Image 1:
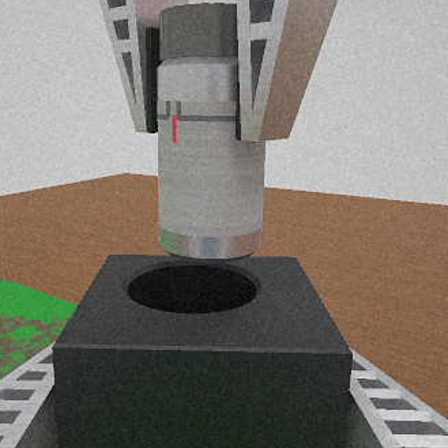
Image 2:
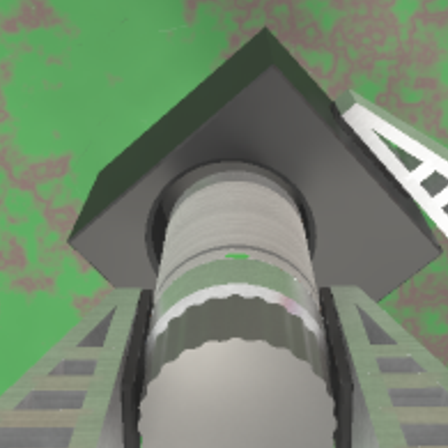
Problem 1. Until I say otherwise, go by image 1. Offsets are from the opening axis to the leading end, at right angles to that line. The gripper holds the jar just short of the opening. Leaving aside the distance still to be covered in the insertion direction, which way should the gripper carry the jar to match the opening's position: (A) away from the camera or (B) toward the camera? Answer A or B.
B
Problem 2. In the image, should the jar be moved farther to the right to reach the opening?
No
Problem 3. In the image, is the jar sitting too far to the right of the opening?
Yes
